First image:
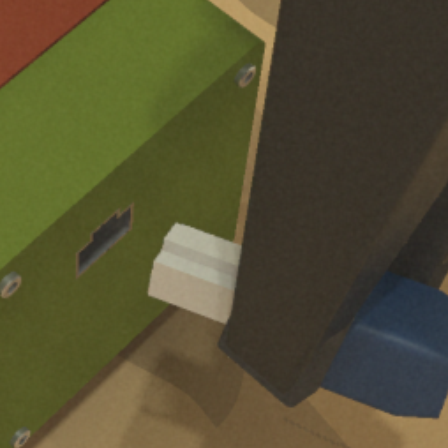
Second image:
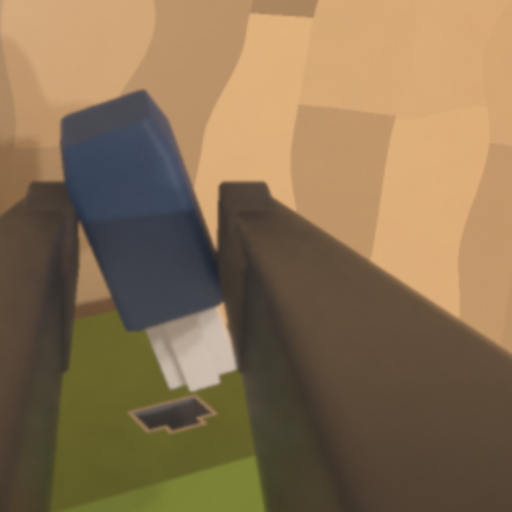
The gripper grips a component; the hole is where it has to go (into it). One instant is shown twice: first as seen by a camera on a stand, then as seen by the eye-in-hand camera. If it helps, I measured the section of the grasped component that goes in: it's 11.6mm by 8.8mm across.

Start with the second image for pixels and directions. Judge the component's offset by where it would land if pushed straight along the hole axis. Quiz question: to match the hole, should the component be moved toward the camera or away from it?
Away from it
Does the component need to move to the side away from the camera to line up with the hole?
Yes
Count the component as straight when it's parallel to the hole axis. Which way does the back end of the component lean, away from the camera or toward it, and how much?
Toward the camera, 12 degrees.
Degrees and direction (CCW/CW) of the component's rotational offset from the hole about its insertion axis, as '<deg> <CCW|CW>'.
24 CW
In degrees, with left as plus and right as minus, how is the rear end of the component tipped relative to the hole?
+16°
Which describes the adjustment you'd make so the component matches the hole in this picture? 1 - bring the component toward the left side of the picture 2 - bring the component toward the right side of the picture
1
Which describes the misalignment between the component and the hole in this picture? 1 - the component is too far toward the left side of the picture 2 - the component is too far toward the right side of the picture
2
